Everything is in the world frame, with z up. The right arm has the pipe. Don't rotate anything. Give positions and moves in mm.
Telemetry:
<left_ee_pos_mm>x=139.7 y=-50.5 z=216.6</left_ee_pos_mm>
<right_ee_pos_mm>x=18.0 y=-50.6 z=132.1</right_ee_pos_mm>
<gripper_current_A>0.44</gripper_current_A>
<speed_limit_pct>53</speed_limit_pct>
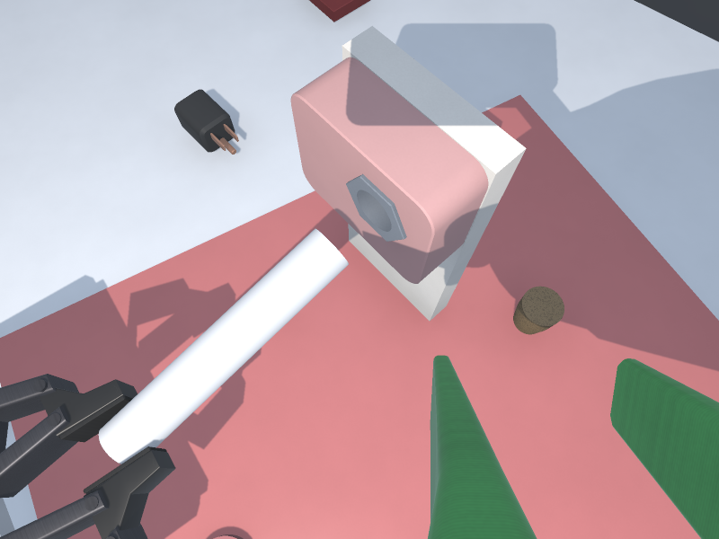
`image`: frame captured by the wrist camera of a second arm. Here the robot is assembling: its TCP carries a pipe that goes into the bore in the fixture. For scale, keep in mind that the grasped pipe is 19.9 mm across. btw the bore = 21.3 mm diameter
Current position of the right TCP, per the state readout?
x=18.0 y=-50.6 z=132.1
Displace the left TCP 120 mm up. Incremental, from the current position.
x=0.0 y=0.0 z=120.0
